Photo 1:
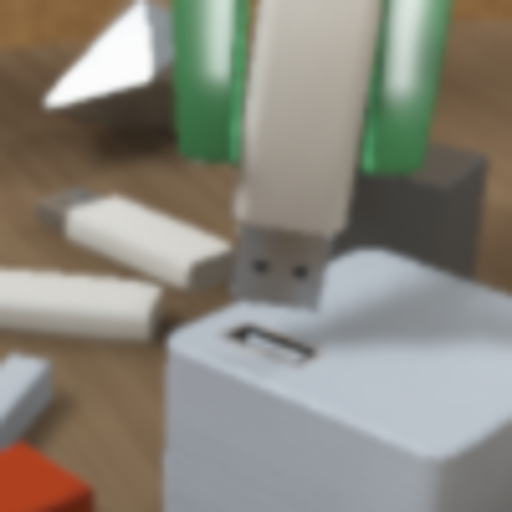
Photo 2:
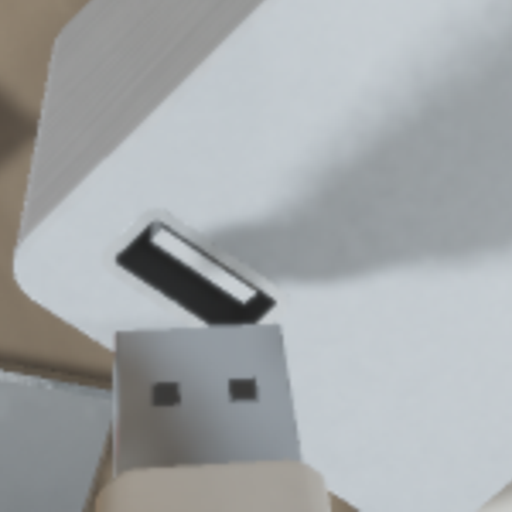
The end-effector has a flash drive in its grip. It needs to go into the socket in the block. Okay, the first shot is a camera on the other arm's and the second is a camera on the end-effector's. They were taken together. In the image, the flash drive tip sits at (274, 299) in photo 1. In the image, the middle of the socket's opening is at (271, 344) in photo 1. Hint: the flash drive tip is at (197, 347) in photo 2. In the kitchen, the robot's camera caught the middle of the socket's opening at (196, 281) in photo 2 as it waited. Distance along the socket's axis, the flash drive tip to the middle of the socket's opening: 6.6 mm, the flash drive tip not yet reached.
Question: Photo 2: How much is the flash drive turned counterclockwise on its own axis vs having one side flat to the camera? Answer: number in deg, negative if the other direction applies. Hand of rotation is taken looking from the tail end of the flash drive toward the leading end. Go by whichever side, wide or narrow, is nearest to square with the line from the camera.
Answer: -6

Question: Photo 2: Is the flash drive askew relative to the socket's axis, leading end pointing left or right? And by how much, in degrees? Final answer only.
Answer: Left, 4 degrees

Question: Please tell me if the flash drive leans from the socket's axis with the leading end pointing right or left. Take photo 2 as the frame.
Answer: Left

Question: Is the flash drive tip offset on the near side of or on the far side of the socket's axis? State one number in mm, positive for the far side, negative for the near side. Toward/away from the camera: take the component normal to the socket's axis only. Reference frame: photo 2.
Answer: -0.1

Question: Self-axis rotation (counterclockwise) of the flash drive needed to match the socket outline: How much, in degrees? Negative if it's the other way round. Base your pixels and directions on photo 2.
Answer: -38

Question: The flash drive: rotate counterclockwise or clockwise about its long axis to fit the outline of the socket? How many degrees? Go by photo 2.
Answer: Clockwise, 38 degrees

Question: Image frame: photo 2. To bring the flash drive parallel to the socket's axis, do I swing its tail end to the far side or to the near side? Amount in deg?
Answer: Near side, 3 degrees

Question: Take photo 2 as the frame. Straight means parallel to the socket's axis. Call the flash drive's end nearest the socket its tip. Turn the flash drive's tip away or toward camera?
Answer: away
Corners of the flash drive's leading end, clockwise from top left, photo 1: (231, 286), (318, 297), (319, 313), (230, 301)
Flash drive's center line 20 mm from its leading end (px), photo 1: (296, 163)
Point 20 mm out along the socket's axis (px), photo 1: (280, 207)
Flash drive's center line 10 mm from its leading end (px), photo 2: (207, 473)
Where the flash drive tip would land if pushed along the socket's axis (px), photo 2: (197, 280)
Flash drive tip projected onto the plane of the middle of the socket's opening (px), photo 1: (272, 343)

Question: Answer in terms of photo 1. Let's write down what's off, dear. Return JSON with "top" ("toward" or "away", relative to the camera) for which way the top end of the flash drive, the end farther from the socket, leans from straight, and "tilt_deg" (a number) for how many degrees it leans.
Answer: {"top": "toward", "tilt_deg": 3}

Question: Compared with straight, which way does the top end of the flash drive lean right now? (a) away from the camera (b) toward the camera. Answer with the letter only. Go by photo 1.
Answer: b

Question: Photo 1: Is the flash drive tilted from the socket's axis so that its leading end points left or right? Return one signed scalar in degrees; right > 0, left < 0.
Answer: -4

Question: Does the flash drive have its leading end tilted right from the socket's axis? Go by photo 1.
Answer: No

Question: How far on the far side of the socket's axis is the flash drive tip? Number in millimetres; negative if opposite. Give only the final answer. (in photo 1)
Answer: 0.1
